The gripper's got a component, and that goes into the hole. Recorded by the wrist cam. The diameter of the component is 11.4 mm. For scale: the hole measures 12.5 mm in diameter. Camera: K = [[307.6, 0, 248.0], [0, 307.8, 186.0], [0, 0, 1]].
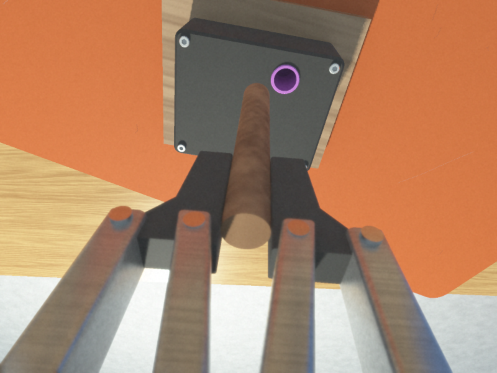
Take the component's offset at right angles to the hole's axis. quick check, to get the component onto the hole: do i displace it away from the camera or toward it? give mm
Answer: away from the camera, 6.8 mm
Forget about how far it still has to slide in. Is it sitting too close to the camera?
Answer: Yes
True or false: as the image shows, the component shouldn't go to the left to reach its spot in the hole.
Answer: True
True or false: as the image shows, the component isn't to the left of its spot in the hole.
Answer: False
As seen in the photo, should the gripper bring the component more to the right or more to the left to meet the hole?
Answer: It should bring it more to the right.
